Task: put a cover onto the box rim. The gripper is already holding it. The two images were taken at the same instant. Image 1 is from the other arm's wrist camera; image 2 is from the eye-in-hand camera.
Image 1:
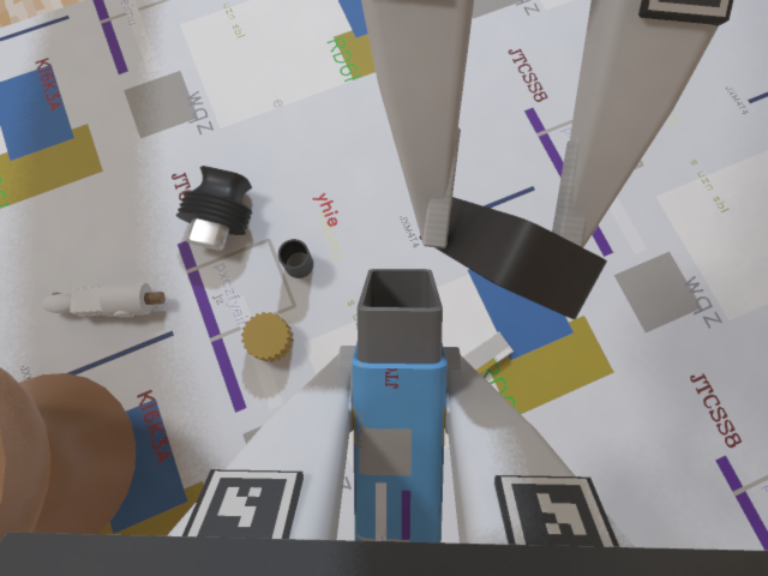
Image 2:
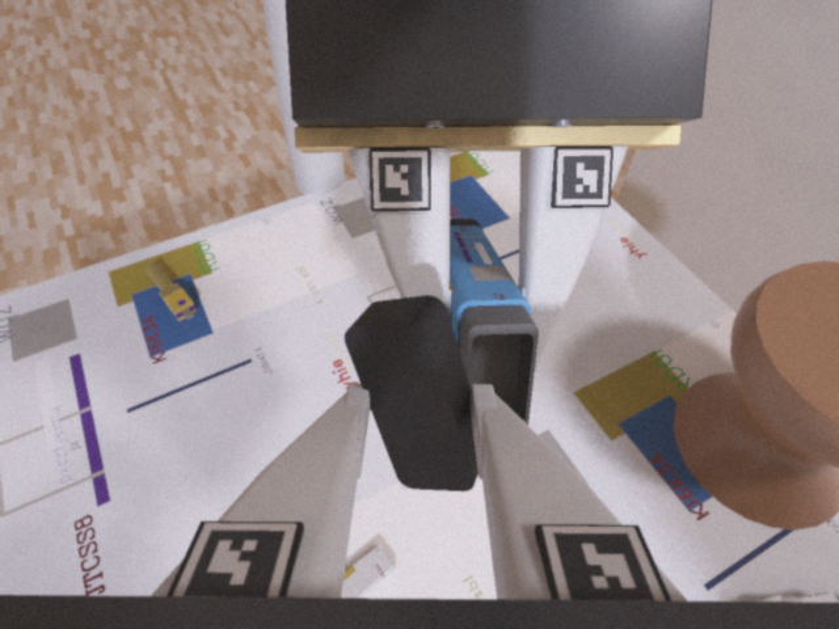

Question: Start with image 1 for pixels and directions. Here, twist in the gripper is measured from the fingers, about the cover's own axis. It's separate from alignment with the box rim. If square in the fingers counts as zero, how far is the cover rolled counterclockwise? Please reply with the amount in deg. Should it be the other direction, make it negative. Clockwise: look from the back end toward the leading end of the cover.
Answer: 18
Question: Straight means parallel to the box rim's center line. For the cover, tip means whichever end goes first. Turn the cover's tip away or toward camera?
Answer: away
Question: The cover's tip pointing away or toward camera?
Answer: toward
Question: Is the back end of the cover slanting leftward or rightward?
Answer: It slants rightward.
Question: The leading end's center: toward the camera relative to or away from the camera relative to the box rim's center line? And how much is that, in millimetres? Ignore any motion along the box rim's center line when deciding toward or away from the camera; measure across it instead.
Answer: 8.6 mm toward
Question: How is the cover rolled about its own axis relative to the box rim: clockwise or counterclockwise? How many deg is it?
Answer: 17° counterclockwise
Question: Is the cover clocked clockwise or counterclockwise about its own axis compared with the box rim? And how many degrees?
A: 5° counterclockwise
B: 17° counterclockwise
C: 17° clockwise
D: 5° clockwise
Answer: B
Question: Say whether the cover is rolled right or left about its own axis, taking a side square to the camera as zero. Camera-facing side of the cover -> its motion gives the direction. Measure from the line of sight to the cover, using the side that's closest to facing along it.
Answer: right
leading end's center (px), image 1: (485, 273)
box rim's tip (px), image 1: (400, 286)
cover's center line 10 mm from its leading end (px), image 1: (504, 235)
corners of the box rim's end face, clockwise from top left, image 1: (369, 268), (431, 268), (443, 311), (355, 310)
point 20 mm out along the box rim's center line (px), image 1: (400, 209)
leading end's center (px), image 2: (429, 382)
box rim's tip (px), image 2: (498, 398)
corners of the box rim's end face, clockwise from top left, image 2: (468, 325), (540, 323), (524, 462), (461, 465)
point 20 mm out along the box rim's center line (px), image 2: (515, 444)
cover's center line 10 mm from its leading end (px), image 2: (416, 404)
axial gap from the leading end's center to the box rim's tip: 5.8 mm
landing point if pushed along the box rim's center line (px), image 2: (427, 370)
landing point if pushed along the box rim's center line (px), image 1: (484, 296)
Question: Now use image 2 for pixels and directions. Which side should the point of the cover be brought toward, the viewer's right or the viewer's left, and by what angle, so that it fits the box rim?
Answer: The viewer's left, 25°
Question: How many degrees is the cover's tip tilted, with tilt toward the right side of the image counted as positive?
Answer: 25°
